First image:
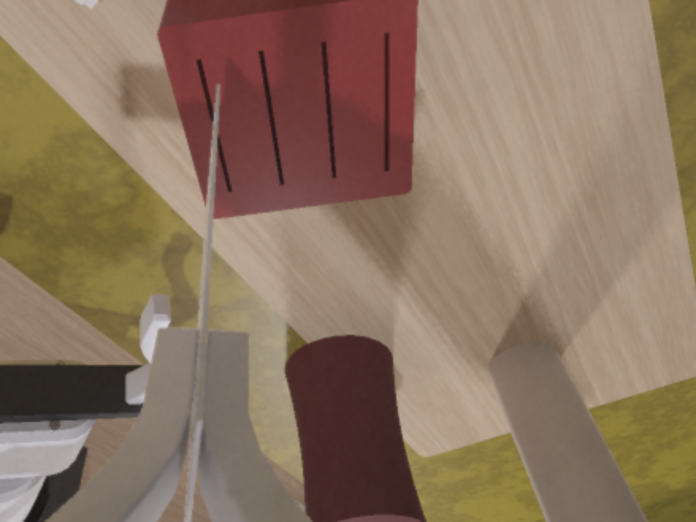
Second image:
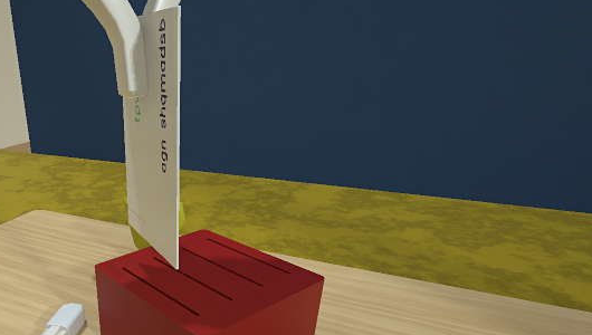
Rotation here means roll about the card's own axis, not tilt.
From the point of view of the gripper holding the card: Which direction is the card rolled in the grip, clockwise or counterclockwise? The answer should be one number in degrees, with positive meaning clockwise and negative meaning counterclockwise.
0
